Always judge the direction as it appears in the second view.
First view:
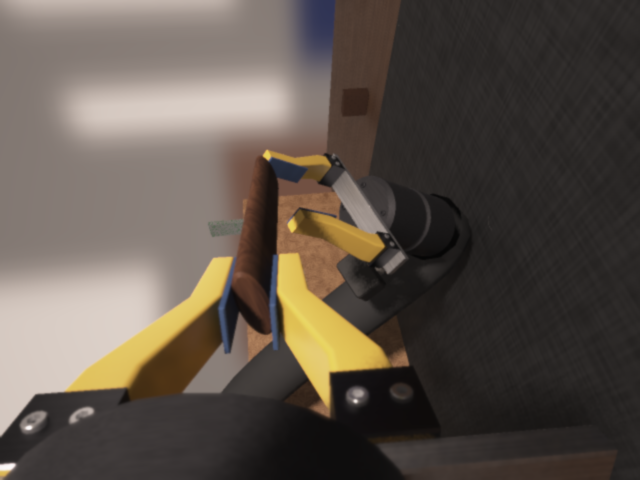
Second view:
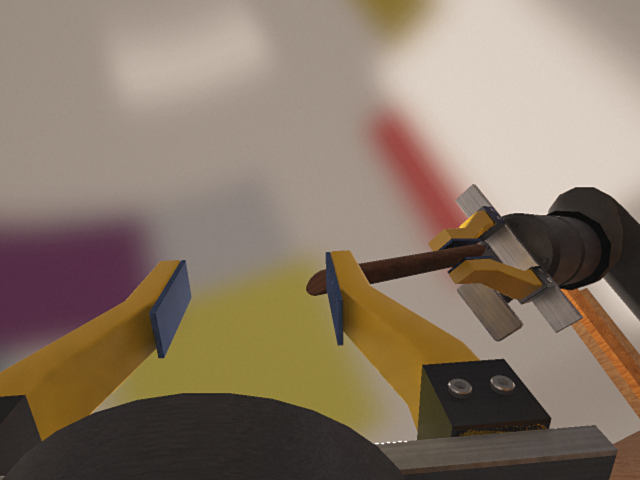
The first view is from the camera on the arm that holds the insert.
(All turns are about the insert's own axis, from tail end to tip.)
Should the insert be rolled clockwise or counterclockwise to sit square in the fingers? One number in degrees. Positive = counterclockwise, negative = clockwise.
15
